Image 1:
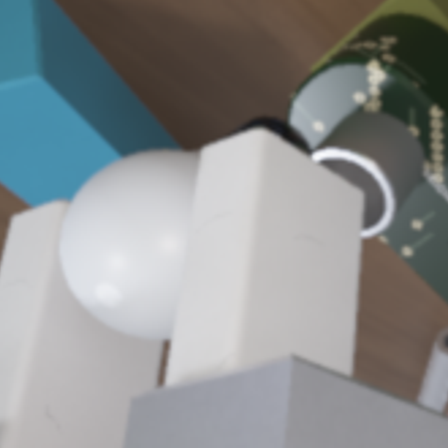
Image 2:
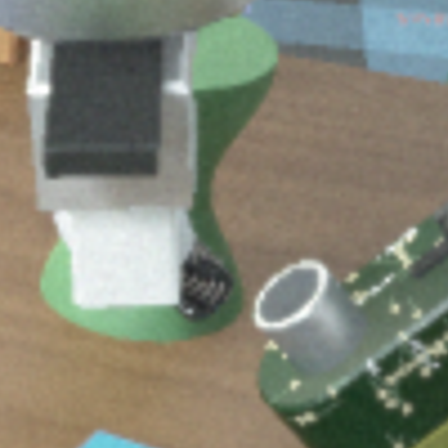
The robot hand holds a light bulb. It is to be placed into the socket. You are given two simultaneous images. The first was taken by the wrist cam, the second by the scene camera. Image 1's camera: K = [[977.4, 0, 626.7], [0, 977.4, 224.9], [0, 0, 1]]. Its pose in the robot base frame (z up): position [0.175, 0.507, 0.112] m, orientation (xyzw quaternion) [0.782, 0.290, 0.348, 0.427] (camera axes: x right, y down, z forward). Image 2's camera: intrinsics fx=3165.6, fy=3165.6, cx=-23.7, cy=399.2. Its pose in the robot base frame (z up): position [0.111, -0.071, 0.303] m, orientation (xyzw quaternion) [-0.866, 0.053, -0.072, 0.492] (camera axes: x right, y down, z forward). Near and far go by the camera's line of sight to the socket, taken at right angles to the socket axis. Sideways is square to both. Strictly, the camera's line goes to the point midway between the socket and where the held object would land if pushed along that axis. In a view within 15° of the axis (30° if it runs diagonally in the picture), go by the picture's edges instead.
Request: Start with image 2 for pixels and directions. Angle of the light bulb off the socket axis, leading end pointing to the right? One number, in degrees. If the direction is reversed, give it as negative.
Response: +3
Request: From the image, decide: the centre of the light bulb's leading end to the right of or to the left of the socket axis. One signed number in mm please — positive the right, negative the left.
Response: -10.9
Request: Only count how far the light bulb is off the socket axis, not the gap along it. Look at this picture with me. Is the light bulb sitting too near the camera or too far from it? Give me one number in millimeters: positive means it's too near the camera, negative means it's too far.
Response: -4.9 mm
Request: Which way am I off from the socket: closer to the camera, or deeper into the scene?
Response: Deeper into the scene.
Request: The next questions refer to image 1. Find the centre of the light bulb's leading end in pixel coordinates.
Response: (277, 152)
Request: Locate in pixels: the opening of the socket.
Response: (344, 194)
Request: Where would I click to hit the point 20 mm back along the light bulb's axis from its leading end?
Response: (196, 221)
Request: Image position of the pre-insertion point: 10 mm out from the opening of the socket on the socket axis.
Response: (315, 230)
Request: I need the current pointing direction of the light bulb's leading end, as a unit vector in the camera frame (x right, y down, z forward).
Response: [0.19, -0.48, 0.85]
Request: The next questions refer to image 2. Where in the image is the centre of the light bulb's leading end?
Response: (210, 297)
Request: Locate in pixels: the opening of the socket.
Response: (289, 294)
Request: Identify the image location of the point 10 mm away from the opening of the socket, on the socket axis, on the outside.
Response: (257, 258)
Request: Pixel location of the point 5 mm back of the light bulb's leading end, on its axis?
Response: (192, 280)
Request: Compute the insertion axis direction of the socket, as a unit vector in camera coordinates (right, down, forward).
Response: [0.61, 0.62, 0.49]
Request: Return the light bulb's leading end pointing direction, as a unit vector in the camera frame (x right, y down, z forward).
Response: [0.65, 0.60, 0.45]
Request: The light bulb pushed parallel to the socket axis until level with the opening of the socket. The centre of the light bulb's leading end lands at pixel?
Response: (234, 324)
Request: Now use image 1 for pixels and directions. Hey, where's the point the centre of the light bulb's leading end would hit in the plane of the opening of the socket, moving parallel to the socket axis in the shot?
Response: (301, 128)
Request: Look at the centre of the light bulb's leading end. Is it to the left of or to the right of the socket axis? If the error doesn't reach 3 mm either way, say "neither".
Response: Left
